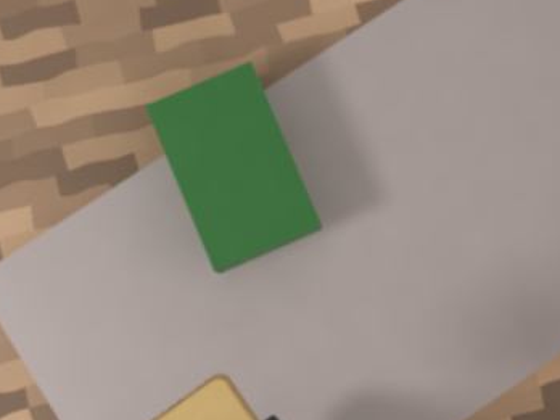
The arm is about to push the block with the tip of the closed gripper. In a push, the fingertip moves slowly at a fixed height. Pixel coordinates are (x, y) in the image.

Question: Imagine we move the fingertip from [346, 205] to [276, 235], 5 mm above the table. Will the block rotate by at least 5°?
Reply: Yes.
